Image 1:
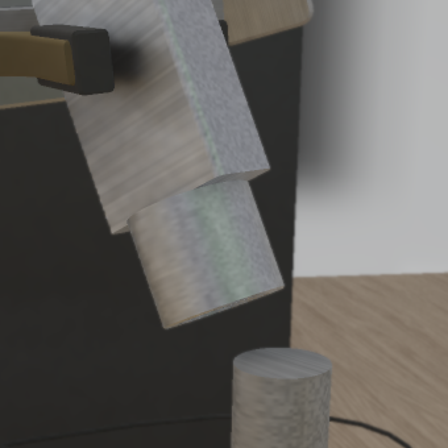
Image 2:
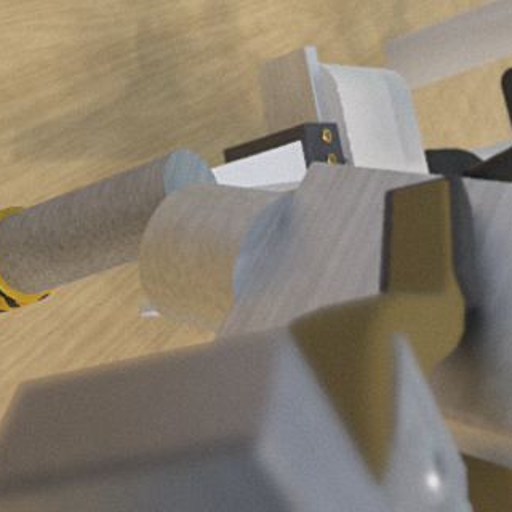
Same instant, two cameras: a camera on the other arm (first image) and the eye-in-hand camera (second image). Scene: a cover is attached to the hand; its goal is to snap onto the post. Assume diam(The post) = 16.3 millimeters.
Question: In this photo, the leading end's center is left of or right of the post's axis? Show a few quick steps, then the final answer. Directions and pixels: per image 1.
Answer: Leading end at (225, 308), post at (282, 362)
Gap along the axis ≈ 5.6 mm
Pushed straight on, it lands at (224, 338)
Its miss has a component of 58.8 px left
Scale that way ≈ 5.84 px/mm
Offset = 58.8 / 5.84 = 10.1 mm
Answer: Left

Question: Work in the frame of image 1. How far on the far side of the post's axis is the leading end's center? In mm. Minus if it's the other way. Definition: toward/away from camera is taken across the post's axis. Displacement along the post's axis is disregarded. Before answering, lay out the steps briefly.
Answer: Image 1: leading end at (225, 308), post at (282, 362)
Image 2: leading end at (194, 251), post at (194, 192)
Let g be the gap along the axis, d the offset away from image 1's camera, and s the offset to the right in image 1
s ≈ -10.1 mm
In image 1 it looks 9.2 mm out along the axis: 0.95 g + 0.31 d + 0.01 s = 9.2
In image 2 it looks -3.1 mm out along the axis: 0.83 g - 0.56 d + 0.05 s = -3.1
Solving: g = 5.6 mm, d = 12.9 mm
Answer: +12.9

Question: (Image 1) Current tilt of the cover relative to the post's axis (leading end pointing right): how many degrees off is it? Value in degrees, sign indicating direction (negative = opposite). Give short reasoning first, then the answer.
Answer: Leading end at (225, 308)
50 mm back along its center line: (133, 45)
If it were straight, that would be at (231, 15)
The difference has a component of 104.9 px left
At about 5.89 px/mm, that's 104.9 / 5.89 = 17.8 mm
Its tail end leans asin(17.8 / 50) = 21° that way, so its leading end points right
Answer: +21

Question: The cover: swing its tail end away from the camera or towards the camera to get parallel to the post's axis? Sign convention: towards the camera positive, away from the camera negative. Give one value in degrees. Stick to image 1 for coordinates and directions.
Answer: +15

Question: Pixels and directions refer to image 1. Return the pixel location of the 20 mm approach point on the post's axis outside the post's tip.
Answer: (287, 242)

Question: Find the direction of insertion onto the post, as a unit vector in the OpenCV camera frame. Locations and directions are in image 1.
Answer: [-0.05, 0.98, 0.20]

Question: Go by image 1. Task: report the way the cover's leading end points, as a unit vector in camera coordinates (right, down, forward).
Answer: [0.33, 0.94, -0.03]

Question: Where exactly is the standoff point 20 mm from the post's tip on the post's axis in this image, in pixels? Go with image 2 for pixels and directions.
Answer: (289, 158)

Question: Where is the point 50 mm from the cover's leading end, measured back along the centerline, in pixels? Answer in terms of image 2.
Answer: (464, 307)

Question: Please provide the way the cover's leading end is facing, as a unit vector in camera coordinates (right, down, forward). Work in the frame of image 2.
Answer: [-0.83, -0.06, 0.56]

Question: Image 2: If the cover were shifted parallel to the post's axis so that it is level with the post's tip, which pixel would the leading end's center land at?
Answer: (167, 260)

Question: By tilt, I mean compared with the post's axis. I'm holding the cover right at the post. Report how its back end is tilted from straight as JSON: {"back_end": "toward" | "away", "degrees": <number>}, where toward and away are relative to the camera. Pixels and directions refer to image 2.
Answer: {"back_end": "toward", "degrees": 17}

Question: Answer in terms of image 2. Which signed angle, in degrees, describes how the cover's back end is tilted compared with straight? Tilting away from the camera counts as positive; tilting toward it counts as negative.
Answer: -17°
